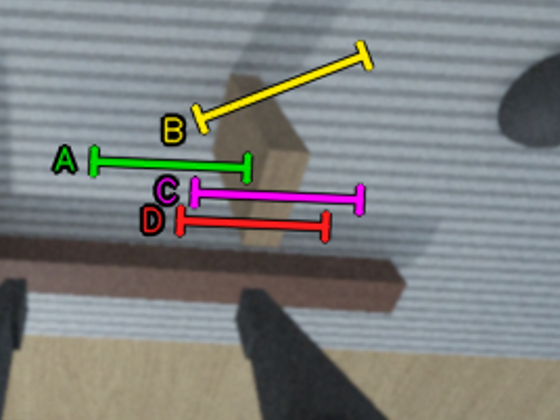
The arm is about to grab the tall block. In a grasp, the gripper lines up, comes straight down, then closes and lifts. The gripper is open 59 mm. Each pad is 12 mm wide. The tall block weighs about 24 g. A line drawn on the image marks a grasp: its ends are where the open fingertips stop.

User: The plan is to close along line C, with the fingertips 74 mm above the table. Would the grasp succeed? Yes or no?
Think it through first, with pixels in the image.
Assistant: Open fingertips: (194, 192) and (359, 199)
Way in: clear.
The fingers overlap it by 4 mm from their tips.
Width at the pads: 13 mm
Once gripped, the pads press on it head-on.
Weight: about 24 g
Center of mass: (251, 152), 0 mm horizontally from the middle of where it's gripped
The pads can hold that.
Answer: Yes
